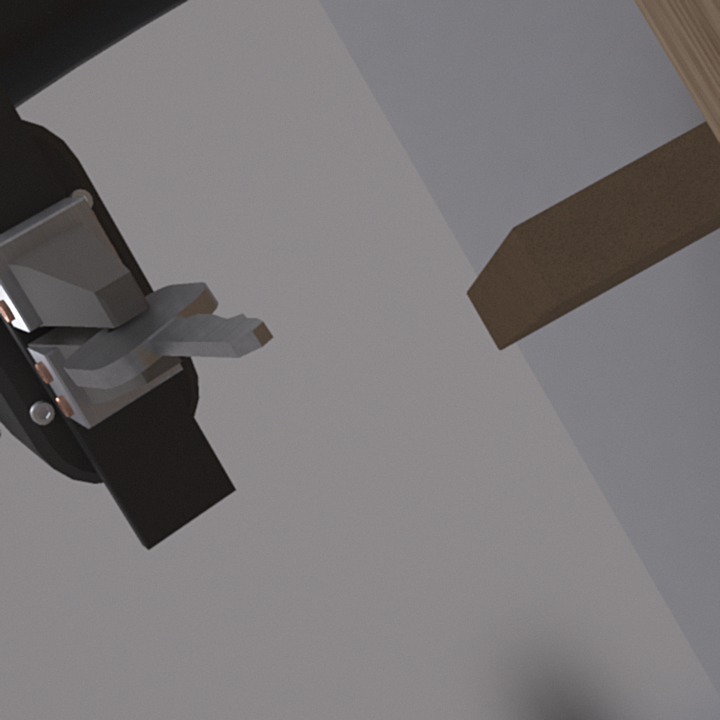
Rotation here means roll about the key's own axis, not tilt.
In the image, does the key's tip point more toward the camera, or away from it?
toward
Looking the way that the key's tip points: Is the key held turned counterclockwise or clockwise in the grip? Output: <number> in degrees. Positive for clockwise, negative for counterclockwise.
+5
